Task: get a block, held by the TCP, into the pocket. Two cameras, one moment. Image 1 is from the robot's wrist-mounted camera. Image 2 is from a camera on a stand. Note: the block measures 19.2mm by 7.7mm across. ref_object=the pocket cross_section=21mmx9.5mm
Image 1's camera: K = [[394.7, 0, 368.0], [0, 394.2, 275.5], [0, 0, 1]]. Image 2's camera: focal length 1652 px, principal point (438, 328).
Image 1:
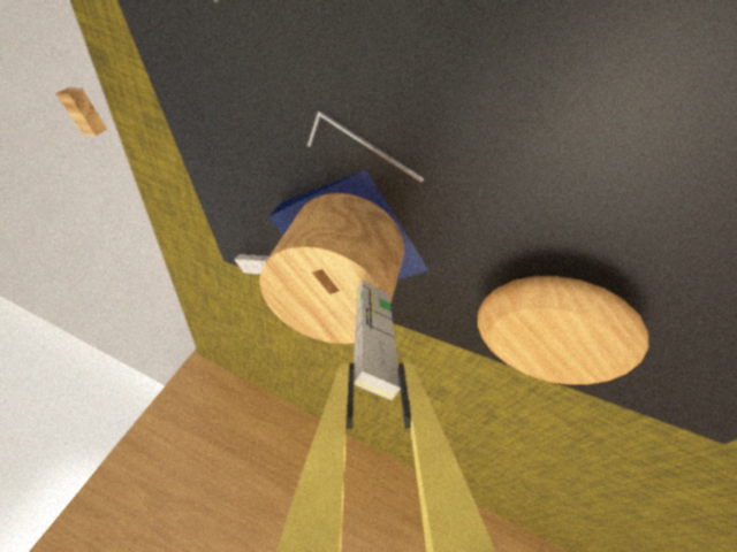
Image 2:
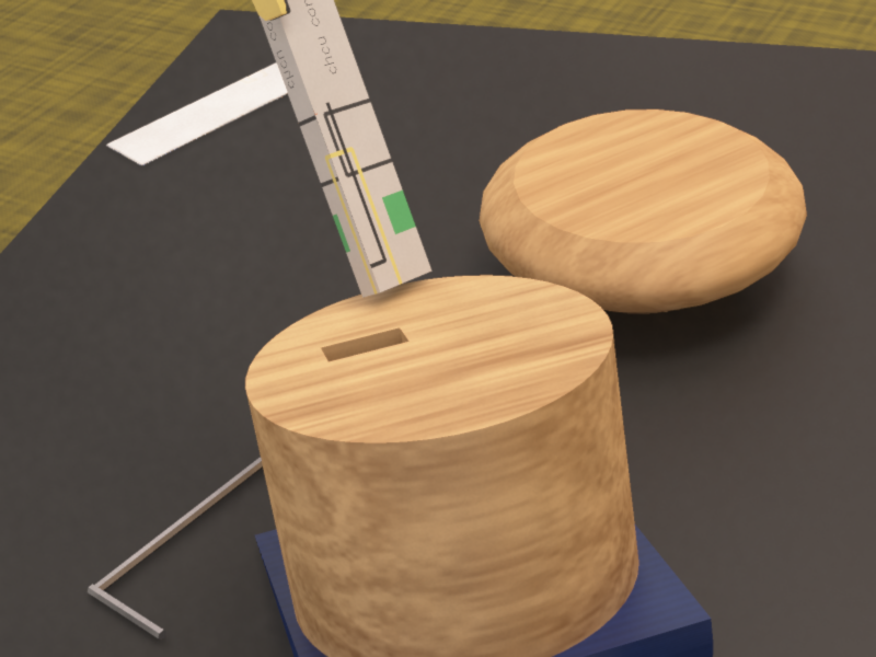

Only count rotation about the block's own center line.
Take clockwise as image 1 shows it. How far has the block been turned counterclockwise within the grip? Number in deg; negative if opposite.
-28

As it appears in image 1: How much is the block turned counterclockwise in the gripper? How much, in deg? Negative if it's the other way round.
-28

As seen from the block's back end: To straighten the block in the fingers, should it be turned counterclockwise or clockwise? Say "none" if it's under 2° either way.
counterclockwise

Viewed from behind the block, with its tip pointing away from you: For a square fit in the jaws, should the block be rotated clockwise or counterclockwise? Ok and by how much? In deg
counterclockwise, 28°
